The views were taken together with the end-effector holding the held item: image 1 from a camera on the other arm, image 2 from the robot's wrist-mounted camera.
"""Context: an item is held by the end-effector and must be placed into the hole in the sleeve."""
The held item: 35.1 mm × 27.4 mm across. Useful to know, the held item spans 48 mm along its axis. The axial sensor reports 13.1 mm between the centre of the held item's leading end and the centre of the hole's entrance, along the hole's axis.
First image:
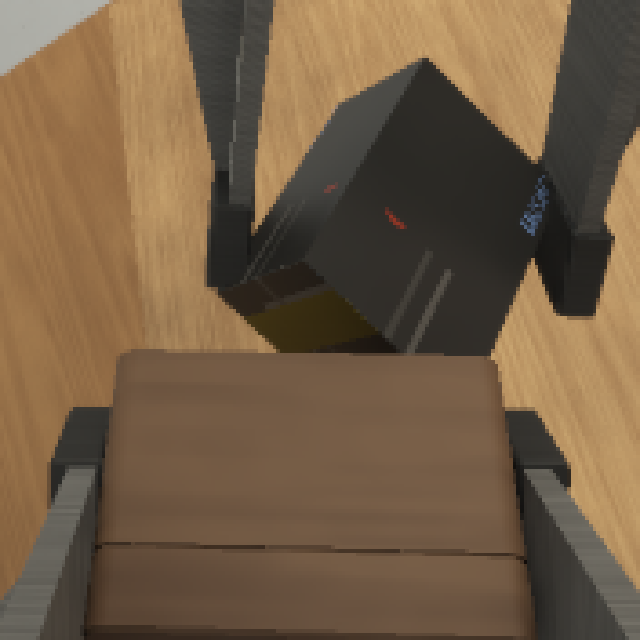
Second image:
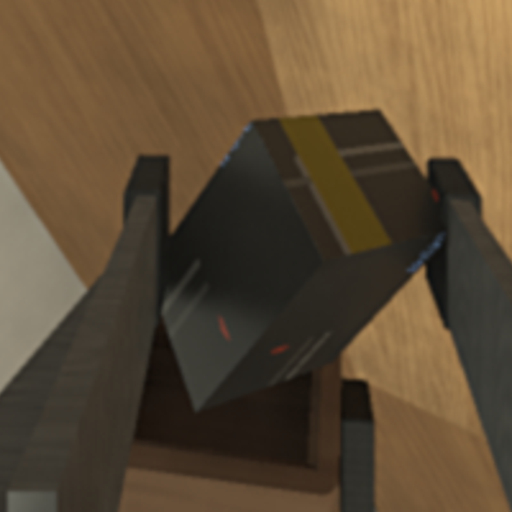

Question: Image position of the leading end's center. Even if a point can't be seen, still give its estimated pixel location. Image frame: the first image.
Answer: (334, 350)

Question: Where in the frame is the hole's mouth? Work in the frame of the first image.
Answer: (305, 428)

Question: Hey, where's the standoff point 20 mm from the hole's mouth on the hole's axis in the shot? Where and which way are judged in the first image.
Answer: (304, 308)

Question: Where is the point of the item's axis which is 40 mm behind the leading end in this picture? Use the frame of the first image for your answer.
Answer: (429, 173)

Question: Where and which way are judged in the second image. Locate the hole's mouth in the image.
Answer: (218, 358)

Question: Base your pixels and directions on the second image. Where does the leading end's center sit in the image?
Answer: (239, 316)

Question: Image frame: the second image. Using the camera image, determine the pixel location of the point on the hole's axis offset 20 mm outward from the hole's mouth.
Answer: (216, 294)

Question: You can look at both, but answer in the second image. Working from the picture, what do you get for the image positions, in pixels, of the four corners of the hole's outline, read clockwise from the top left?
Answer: (145, 279), (316, 298), (307, 456), (103, 428)

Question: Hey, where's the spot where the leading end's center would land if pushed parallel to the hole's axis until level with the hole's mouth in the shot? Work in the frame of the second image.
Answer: (240, 358)

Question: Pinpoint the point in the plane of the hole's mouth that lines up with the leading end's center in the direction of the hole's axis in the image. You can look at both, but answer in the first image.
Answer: (336, 431)

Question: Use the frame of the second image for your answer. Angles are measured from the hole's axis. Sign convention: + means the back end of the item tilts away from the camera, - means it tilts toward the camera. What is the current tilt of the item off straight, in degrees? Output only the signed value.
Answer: -5

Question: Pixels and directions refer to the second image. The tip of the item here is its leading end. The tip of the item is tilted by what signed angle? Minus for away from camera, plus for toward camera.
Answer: -5°

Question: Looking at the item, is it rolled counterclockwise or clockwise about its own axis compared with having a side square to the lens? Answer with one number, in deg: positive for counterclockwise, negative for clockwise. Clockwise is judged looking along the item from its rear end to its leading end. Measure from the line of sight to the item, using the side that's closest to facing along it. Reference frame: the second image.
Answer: -26

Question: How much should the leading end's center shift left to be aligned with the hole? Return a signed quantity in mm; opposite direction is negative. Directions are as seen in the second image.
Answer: +5

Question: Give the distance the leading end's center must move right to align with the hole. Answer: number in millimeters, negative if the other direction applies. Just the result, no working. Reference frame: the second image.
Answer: -5

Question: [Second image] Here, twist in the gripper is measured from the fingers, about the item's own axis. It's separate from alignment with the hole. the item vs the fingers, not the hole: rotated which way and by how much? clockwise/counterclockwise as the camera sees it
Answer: counterclockwise, 30°

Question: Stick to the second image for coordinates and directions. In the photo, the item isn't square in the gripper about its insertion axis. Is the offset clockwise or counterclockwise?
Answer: Counterclockwise

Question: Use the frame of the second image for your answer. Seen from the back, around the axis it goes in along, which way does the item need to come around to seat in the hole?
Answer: Clockwise

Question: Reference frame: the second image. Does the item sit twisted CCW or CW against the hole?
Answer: It sits twisted 37° CCW.

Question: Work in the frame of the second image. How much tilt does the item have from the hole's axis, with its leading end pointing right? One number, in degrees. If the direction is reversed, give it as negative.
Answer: -27

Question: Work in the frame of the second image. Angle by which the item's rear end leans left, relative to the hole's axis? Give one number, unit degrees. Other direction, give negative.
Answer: -27

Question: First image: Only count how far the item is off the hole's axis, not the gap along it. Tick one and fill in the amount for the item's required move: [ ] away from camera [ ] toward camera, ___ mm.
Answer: Toward camera, 1 mm

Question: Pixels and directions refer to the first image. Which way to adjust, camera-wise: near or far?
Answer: Near.
